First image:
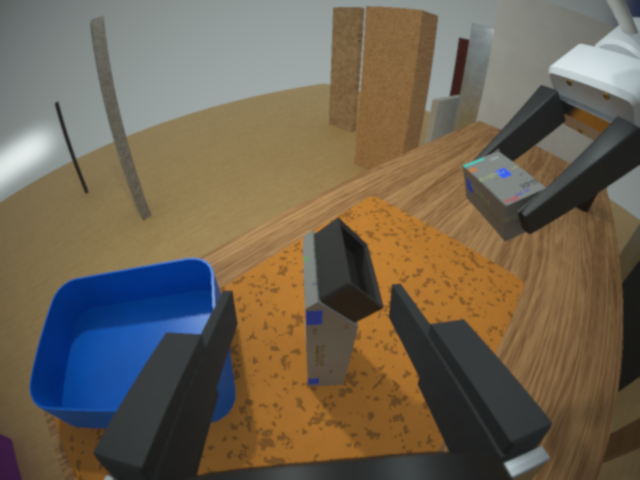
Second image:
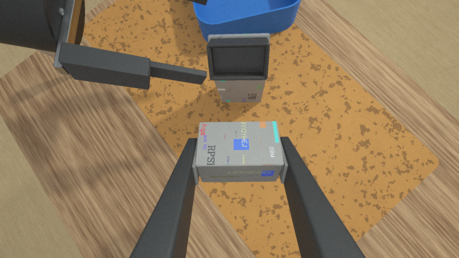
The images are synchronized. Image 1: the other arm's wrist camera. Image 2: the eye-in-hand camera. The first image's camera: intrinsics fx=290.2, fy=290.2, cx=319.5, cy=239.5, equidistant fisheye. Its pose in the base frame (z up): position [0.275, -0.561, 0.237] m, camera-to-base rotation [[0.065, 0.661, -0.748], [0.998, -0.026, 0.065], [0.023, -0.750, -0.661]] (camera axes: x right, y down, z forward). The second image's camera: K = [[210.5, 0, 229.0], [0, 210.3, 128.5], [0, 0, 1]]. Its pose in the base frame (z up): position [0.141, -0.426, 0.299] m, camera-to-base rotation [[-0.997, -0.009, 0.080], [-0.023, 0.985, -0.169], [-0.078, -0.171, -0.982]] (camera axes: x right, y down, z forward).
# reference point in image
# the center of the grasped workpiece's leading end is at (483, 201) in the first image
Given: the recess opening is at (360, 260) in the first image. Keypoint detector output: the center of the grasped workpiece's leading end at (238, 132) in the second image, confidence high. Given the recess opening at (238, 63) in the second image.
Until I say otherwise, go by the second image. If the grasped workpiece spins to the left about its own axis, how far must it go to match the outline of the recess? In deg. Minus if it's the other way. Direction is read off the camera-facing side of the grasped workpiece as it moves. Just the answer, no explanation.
+2

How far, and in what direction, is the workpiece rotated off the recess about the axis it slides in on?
2 degrees clockwise

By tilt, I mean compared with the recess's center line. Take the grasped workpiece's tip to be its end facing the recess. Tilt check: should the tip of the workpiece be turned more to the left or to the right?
right

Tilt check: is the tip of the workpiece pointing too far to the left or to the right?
left

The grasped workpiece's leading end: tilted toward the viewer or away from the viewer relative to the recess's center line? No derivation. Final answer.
Toward

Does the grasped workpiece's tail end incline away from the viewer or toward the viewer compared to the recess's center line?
Away

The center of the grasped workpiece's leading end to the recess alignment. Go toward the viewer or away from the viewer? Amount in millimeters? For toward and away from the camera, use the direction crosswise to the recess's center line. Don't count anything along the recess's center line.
18.1 mm toward

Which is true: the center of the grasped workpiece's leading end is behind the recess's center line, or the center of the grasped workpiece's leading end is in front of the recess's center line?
Behind

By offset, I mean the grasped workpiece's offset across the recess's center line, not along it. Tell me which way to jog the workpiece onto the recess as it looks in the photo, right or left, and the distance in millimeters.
Left, 4.4 millimeters

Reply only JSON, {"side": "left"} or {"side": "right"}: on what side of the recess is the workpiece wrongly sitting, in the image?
{"side": "right"}

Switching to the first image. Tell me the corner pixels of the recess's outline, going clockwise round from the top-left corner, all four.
(341, 222), (365, 244), (380, 302), (352, 281)

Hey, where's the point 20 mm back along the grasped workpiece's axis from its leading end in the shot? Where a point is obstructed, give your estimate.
(508, 190)

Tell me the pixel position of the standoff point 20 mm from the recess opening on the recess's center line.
(386, 243)

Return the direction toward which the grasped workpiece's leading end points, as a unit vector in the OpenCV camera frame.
[-0.92, 0.36, 0.17]

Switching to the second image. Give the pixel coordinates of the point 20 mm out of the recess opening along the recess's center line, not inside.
(237, 71)

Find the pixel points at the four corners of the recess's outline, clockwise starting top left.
(210, 48), (265, 47), (263, 76), (213, 77)

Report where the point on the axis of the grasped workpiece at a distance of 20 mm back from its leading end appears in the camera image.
(238, 158)

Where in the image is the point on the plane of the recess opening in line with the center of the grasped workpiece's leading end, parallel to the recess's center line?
(241, 80)

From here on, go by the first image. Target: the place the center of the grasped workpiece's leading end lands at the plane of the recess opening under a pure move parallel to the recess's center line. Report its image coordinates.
(375, 270)

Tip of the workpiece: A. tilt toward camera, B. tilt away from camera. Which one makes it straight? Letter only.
B

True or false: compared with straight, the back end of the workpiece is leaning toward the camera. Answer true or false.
false
